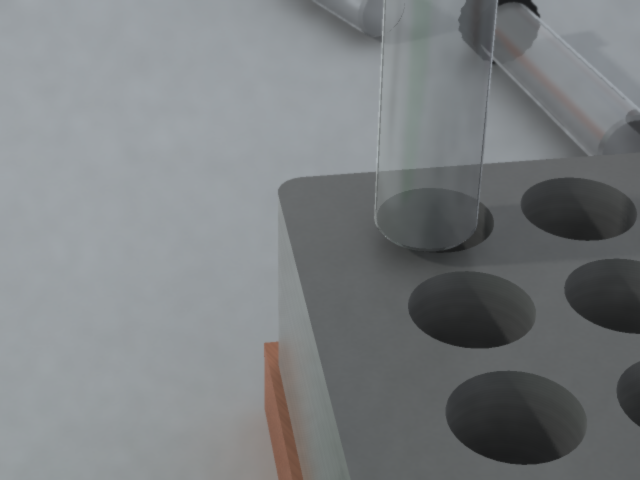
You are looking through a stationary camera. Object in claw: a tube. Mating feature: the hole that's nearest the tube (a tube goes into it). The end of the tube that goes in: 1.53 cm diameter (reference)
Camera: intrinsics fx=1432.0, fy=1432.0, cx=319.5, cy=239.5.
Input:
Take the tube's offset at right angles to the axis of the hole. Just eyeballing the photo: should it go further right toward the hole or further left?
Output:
It should go further right.
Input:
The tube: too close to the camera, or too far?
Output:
Too close
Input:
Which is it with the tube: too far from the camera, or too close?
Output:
Too close to the camera, 5.7 mm.
